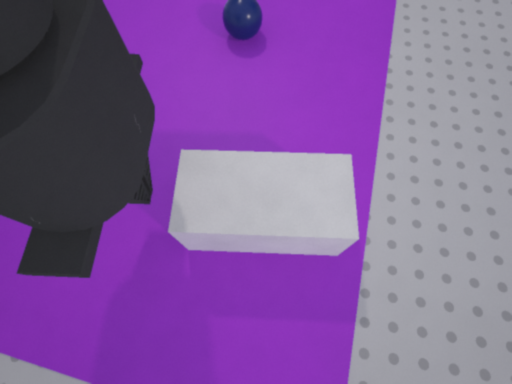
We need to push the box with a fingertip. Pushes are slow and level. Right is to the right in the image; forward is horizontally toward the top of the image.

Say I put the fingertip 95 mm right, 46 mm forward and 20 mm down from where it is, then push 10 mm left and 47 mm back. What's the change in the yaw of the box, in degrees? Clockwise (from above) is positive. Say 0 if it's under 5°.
20
